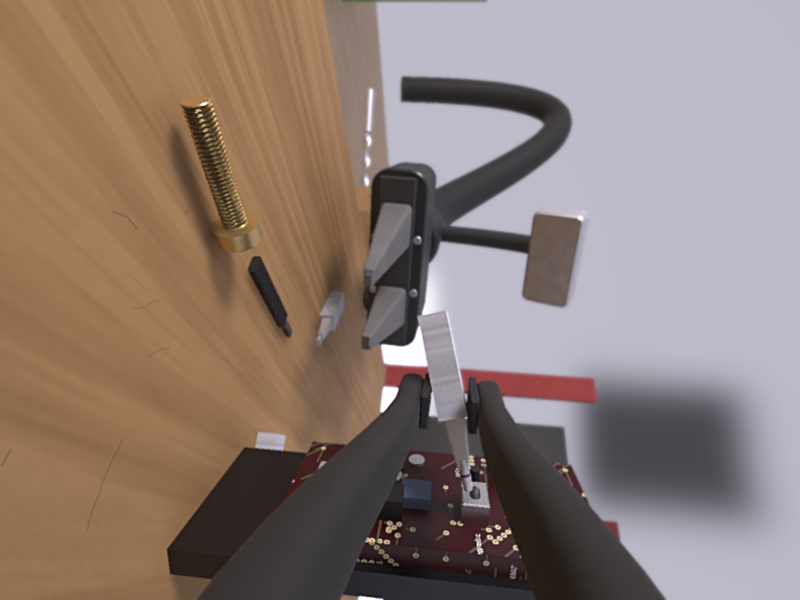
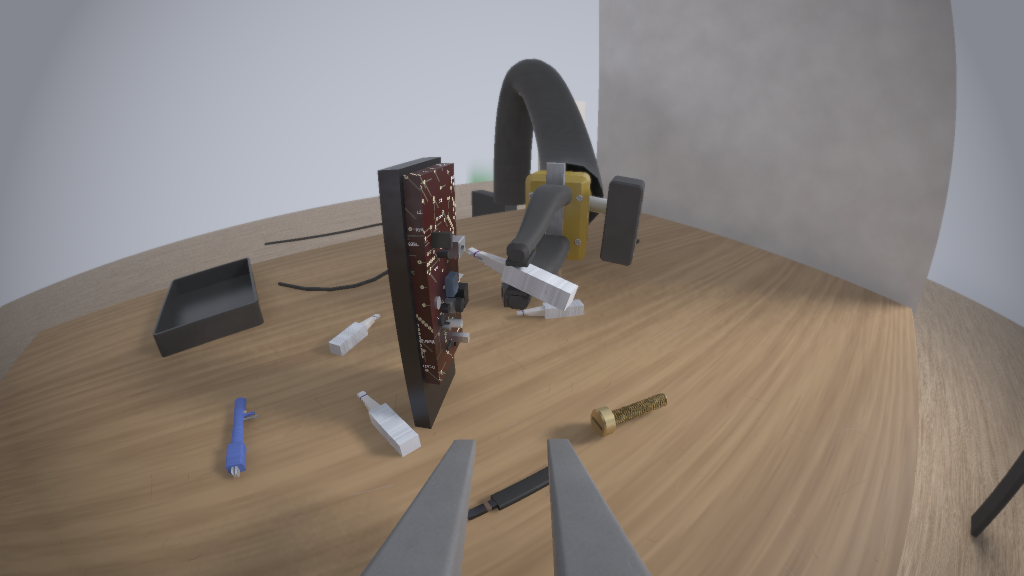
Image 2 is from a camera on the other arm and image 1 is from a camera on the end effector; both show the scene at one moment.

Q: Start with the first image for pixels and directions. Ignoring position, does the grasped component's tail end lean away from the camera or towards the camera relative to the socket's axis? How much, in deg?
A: Away, 17 degrees
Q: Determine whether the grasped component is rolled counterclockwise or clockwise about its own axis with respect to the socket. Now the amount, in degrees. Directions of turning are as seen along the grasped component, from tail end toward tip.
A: Clockwise, 2 degrees
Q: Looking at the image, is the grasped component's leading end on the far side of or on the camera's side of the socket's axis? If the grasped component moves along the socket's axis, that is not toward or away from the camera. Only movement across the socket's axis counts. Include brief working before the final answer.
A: The first image: tip at [468, 488], socket at [474, 492]
The second image: tip at [469, 250], socket at [462, 246]
Let g be the gap along the axis, d the offset away from the first image's camera, and s the offset to the right in the first image
s ≈ -2.0 mm
In the first image it looks 0.8 mm out along the axis: 0.78 g + 0.62 d + 0.01 s = 0.8
In the second image it looks 3.4 mm out along the axis: 0.97 g - 0.25 d - 0.05 s = 3.4
Solving: g = 2.8 mm, d = -2.2 mm
=> Camera's side
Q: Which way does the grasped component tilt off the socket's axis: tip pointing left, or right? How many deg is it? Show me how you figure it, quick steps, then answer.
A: Tip at [468, 488]
50 mm back along its center line: [435, 324]
If it were straight, that would be at [482, 330]
The difference has a component of 51.3 px left
At about 3.48 px/mm, that's 51.3 / 3.48 = 14.7 mm
Its tail end leans asin(14.7 / 50) = 17° that way, so its tip points right
=> Right, 17 degrees
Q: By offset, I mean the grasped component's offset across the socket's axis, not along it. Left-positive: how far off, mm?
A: 2.0 mm
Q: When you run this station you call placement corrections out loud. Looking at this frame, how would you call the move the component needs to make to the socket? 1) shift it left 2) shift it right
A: 2
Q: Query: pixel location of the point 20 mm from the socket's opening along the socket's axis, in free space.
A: [480, 434]
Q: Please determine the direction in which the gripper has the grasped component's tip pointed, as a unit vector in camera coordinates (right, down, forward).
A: [0.19, 0.98, -0.09]
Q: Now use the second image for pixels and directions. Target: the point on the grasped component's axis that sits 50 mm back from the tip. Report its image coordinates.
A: [564, 295]
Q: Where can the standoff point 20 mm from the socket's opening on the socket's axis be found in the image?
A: [504, 248]
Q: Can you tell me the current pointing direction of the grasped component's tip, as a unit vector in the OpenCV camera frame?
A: [-0.86, -0.42, 0.30]
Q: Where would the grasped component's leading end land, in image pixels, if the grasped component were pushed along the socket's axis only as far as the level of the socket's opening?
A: [463, 250]
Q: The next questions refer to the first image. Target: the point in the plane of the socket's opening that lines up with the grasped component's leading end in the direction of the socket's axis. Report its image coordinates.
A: [467, 496]
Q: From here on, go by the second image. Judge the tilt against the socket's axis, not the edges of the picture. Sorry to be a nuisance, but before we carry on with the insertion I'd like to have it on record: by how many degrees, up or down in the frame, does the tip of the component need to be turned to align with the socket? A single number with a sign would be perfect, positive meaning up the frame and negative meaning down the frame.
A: -20°
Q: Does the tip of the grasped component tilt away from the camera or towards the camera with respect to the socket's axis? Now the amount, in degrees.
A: Away, 13 degrees
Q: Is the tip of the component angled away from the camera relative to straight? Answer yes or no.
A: yes
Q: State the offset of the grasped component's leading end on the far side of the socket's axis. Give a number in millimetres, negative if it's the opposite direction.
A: 2.6
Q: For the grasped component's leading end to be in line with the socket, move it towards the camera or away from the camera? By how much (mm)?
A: Towards, 2.6 mm
